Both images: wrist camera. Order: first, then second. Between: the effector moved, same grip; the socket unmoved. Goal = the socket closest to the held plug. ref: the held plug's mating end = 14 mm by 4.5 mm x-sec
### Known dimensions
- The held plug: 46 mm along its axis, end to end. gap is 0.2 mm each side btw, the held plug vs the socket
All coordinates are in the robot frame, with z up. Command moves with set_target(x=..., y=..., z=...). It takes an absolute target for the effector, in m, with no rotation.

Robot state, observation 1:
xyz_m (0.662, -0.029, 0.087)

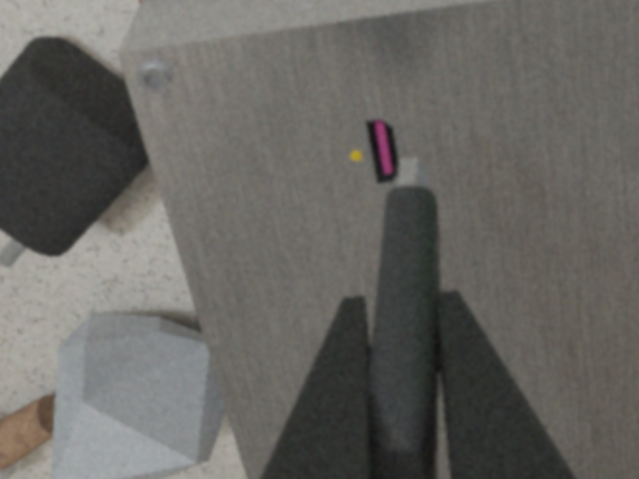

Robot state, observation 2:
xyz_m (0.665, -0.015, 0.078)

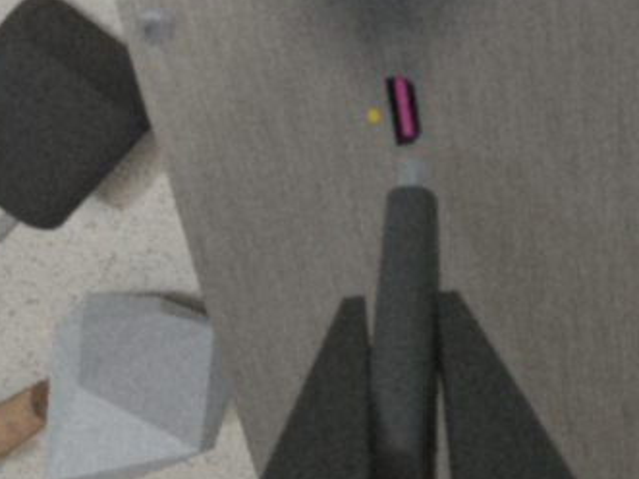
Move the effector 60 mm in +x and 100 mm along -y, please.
set_target(x=0.725, y=-0.115, z=0.078)
